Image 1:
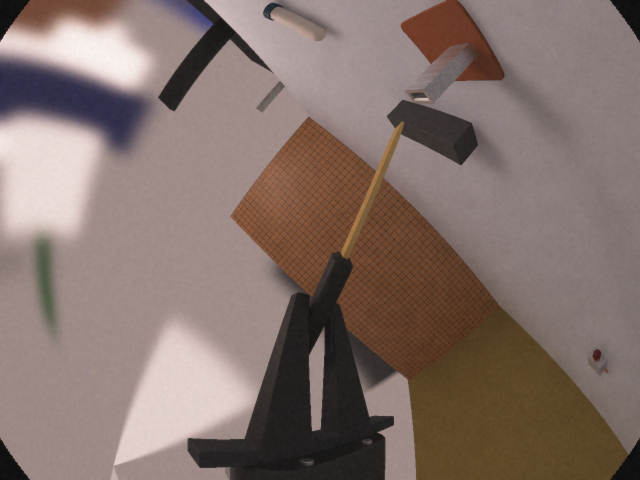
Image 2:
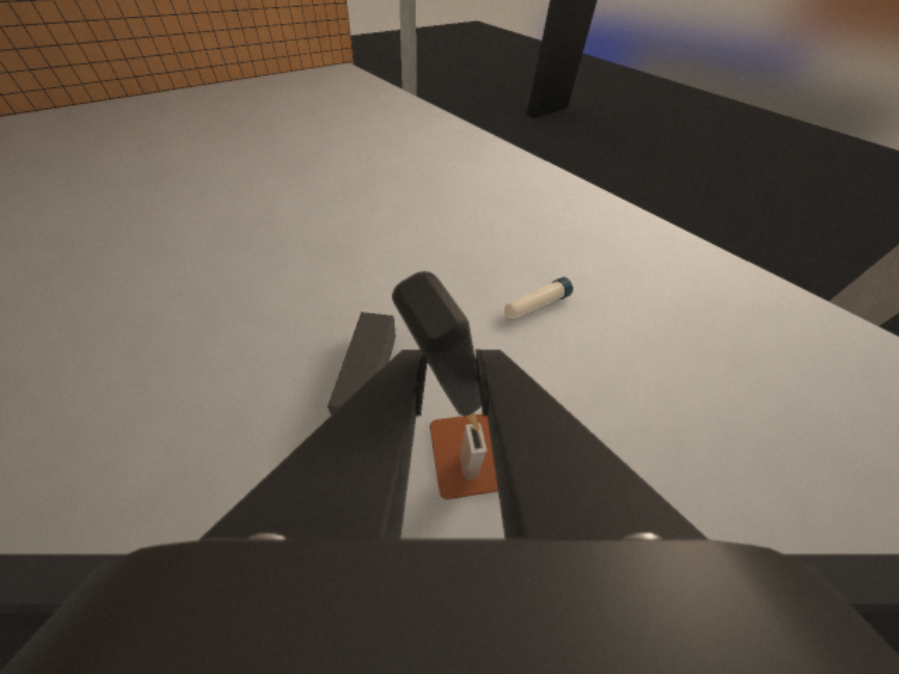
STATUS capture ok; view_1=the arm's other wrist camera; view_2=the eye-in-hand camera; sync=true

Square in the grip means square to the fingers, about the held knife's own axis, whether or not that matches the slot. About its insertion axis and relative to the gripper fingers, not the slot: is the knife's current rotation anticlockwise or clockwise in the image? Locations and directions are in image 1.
anticlockwise

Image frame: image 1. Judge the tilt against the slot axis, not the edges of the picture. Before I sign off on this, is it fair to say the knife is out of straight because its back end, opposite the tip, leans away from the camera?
No

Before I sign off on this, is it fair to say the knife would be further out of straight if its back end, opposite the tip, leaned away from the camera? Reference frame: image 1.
No

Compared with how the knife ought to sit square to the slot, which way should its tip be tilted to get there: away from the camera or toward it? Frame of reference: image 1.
Toward it

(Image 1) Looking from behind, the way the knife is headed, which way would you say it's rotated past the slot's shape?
Counterclockwise.

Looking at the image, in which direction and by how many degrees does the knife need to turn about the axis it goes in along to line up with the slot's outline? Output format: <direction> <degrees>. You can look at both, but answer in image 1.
clockwise 22

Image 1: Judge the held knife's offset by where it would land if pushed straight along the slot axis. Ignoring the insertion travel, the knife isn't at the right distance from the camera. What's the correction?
Bring it closer to the camera.

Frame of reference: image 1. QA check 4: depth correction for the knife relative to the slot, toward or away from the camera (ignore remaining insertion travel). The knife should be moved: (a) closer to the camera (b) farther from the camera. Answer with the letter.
a

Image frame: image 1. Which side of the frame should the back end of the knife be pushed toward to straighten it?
Left

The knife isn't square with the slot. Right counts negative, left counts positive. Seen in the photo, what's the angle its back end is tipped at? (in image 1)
-18°

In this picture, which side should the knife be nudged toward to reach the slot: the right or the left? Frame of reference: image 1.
It should be nudged toward the left.

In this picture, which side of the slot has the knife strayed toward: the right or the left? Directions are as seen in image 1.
It has strayed toward the right.
